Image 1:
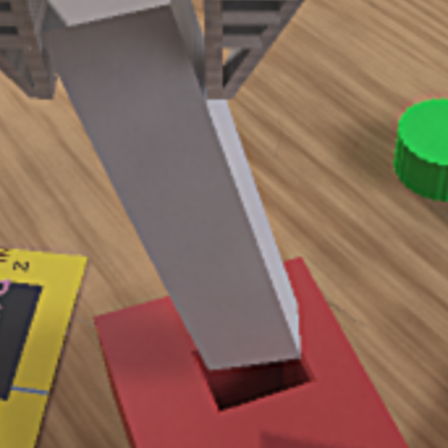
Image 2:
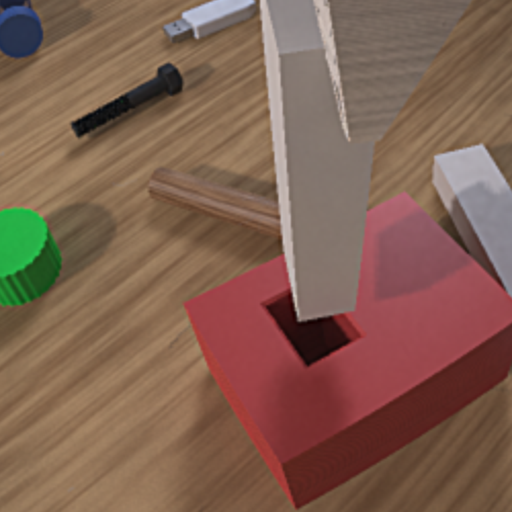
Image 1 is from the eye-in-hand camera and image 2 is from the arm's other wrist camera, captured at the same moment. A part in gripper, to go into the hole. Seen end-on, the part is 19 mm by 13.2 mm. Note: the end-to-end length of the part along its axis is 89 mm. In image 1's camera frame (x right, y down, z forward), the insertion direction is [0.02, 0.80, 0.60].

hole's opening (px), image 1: (252, 367)
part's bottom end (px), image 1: (253, 337)
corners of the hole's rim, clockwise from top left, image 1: (195, 353), (284, 326), (311, 379), (219, 410)
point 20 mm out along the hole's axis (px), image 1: (252, 315)
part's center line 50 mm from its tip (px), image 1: (184, 177)
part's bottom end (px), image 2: (318, 279)
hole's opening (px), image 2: (312, 319)
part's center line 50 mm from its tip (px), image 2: (317, 161)
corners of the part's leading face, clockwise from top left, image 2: (283, 249), (337, 239), (355, 310), (298, 321)
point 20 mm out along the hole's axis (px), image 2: (305, 272)
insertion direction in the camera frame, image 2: [0.08, 0.77, 0.63]
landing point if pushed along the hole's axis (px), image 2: (322, 316)
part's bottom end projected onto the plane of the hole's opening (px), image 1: (254, 377)
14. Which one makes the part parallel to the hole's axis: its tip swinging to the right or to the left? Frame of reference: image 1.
left
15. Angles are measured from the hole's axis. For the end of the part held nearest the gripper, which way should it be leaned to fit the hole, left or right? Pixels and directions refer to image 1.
right
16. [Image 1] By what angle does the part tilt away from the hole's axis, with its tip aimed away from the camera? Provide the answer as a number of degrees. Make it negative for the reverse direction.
1.4
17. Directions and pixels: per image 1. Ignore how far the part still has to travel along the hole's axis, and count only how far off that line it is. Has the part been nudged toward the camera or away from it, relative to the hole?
Toward it
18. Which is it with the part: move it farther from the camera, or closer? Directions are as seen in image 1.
Move it farther from the camera, 2.8 mm.
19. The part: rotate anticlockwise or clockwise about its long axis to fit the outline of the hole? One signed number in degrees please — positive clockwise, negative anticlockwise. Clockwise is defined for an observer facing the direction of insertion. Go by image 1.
-20.0
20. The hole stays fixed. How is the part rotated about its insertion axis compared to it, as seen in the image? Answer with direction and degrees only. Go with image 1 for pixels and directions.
clockwise 20.0 degrees
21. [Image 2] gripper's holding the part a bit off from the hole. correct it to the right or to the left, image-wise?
to the left
